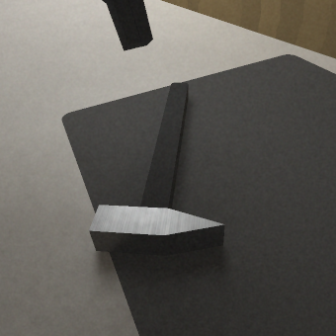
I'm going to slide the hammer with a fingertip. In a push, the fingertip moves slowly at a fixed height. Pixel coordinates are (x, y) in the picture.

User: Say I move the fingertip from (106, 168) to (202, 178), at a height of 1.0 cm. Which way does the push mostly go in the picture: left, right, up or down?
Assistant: right

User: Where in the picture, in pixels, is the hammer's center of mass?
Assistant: (150, 214)

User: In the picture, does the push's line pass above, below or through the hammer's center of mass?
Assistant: Above it

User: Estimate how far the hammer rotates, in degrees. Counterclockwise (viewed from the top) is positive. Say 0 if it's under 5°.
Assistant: -45
